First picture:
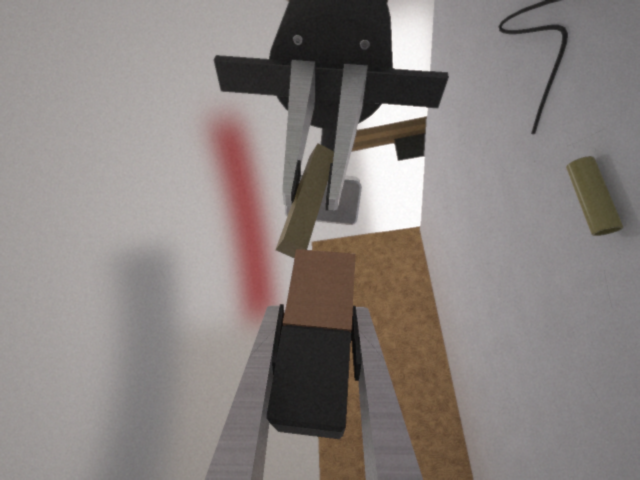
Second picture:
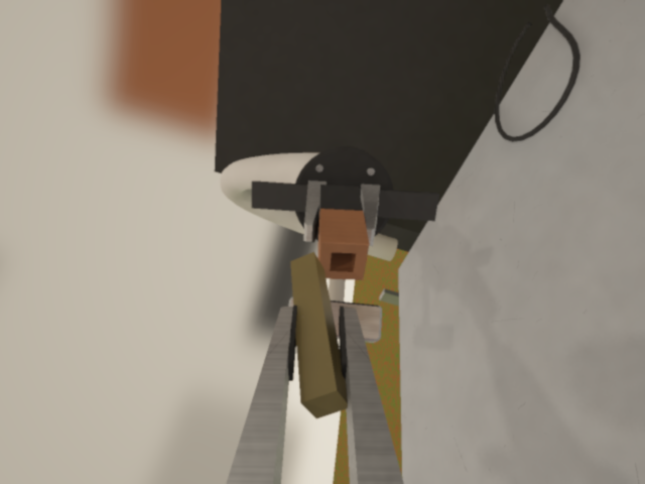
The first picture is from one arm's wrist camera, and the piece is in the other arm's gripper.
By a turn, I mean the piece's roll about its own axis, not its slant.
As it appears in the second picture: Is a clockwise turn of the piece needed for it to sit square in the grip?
Yes
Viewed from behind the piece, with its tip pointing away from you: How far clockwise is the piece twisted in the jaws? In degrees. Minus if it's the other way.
-24.3
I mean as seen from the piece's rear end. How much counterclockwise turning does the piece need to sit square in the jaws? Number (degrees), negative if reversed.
-24.3
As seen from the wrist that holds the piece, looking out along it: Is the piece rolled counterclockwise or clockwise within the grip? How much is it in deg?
24.3° counterclockwise
